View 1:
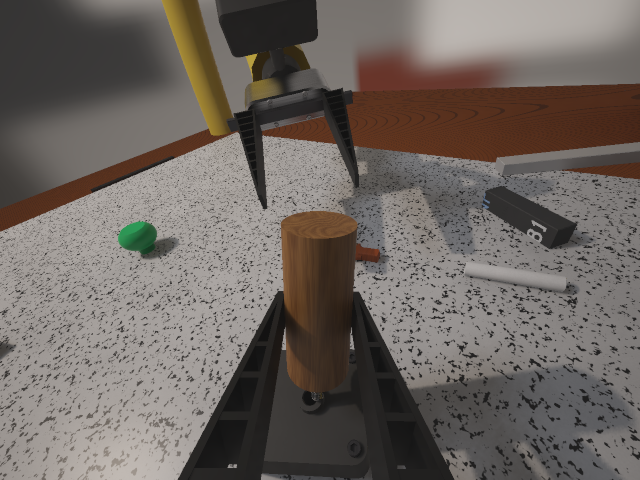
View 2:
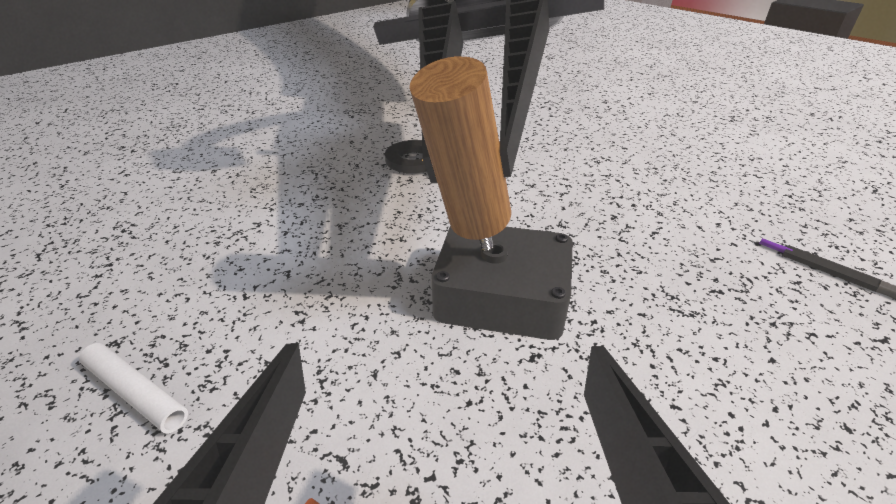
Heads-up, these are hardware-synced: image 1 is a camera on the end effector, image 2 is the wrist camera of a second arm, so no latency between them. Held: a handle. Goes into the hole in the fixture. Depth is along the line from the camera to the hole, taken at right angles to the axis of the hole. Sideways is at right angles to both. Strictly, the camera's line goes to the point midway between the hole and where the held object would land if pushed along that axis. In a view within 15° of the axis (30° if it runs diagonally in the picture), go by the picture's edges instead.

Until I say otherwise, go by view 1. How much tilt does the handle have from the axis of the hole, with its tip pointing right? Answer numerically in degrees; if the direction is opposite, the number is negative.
-15
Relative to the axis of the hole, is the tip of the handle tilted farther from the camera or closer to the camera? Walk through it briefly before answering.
Tip at [317, 395]
50 mm back along its center line: [318, 313]
If it were straight, that would be at [294, 338]
The difference has a component of 15.6 px farther from the camera
At about 2.17 px/mm, that's 15.6 / 2.17 = 7.2 mm
Its top leans asin(7.2 / 50) = 8° that way, so its tip points closer to the camera
So: Closer
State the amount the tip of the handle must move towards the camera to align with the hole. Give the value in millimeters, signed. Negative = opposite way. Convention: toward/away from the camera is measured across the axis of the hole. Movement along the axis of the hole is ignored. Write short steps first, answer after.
View 1: tip at [317, 395], hole at [310, 396]
View 2: tip at [487, 246], hole at [494, 248]
Let g be the gap along the axis, d the offset away from view 1's camera, and s the offset to the right in view 1
s ≈ 3.3 mm
In view 1 it looks -1.3 mm out along the axis: 0.41 g + 0.91 d - 0.02 s = -1.3
In view 2 it looks 0.9 mm out along the axis: 0.79 g - 0.57 d - 0.24 s = 0.9
Solving: g = 0.9 mm, d = -1.8 mm
So: -1.8
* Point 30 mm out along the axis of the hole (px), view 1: [297, 366]
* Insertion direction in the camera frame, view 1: [0.16, 0.78, 0.61]
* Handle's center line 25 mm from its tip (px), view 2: [478, 210]
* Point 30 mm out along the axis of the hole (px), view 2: [498, 194]
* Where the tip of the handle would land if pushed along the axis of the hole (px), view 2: [487, 247]
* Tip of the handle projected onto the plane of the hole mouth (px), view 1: [317, 396]
